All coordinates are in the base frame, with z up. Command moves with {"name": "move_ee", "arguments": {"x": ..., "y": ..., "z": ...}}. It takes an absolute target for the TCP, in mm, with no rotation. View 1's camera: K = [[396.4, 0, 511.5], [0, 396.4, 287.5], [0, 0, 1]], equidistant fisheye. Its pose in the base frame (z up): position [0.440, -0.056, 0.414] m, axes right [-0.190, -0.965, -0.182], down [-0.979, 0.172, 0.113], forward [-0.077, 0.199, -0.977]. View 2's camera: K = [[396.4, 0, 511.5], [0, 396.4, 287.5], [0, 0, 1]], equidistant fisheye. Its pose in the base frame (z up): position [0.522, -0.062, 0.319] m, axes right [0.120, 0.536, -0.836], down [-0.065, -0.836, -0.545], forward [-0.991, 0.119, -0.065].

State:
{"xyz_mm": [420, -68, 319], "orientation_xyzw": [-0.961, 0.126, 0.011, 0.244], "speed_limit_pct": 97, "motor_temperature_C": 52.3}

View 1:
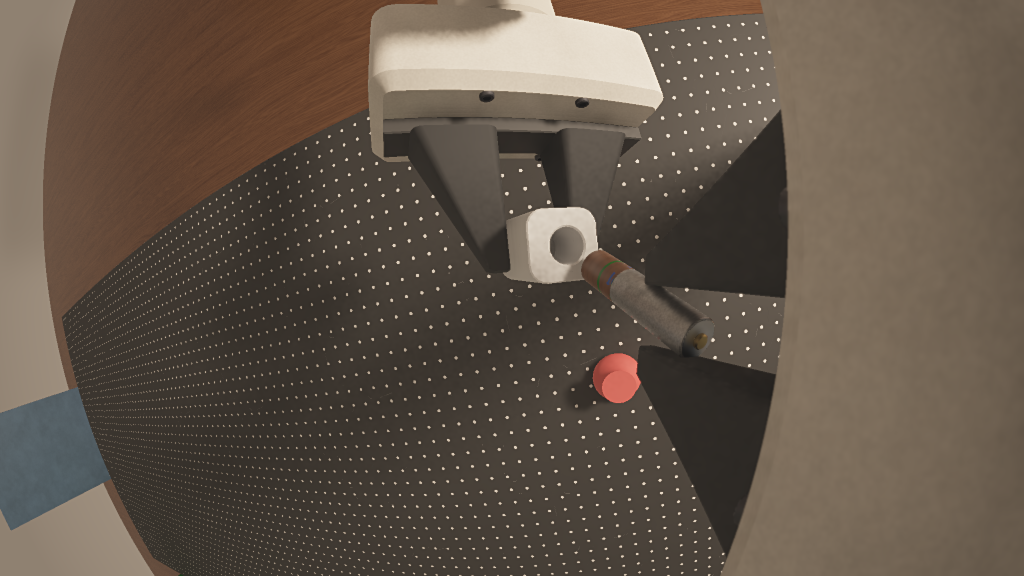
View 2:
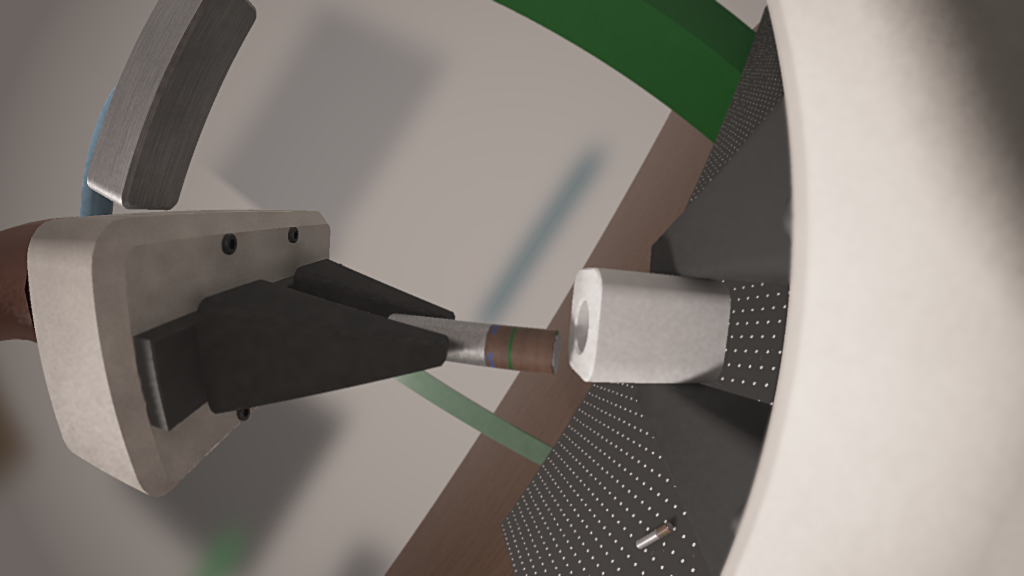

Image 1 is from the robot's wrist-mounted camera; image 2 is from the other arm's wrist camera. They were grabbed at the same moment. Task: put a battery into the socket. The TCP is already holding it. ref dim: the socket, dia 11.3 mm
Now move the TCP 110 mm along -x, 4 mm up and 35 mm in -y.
{"name": "move_ee", "arguments": {"x": 310, "y": -103, "z": 323}}
